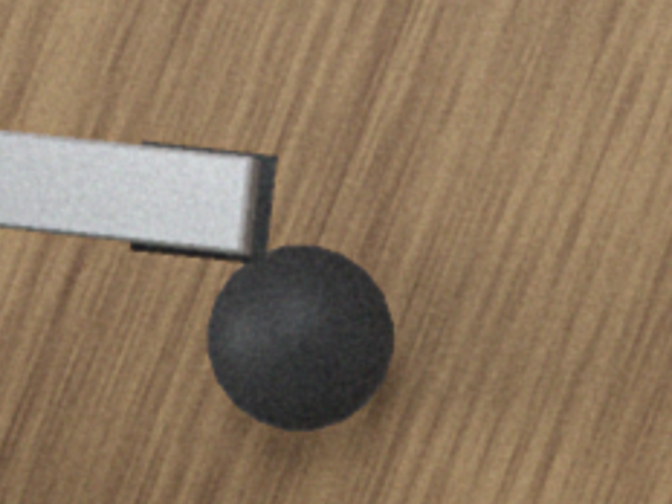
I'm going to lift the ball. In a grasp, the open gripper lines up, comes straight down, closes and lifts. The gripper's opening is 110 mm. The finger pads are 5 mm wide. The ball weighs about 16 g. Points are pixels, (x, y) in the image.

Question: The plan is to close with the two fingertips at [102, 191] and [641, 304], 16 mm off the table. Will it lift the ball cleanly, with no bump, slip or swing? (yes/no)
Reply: no
